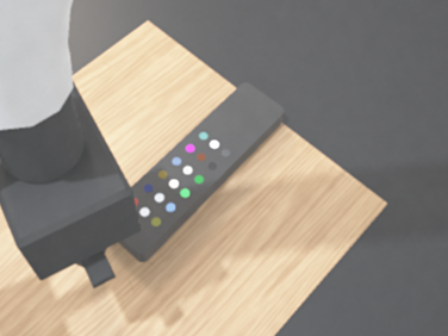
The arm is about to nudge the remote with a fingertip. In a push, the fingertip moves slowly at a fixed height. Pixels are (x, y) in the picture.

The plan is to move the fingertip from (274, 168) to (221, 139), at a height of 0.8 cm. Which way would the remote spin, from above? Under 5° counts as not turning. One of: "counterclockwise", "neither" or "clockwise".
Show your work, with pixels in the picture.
In the picture, it goes mostly left.
The center of mass is at (197, 166).
The push's line passes above the center of mass.
Pushing left, above the center of mass, turns it counterclockwise.
Answer: counterclockwise
